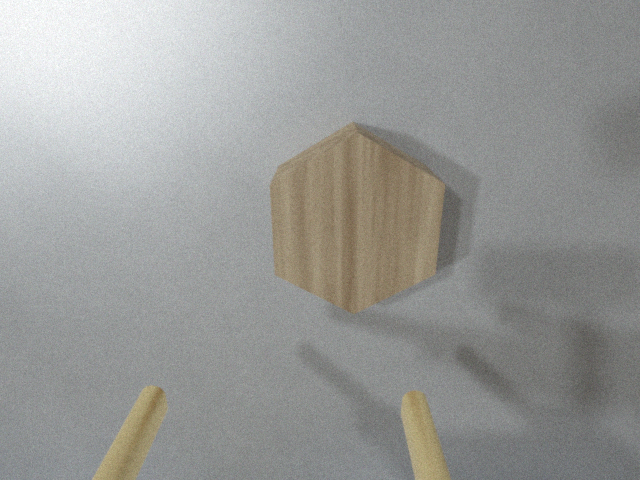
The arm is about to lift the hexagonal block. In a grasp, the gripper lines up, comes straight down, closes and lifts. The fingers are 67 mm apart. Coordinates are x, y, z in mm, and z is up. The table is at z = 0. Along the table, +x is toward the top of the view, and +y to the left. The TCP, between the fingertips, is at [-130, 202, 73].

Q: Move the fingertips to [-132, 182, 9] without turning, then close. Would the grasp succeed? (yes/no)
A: no

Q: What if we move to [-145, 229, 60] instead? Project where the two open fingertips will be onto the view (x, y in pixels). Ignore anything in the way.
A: [106, 403] and [307, 407]

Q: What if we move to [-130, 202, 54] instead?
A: [188, 356] and [391, 359]

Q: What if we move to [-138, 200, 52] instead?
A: [198, 371] and [395, 375]

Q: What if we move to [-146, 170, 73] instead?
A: [279, 440] and [502, 445]
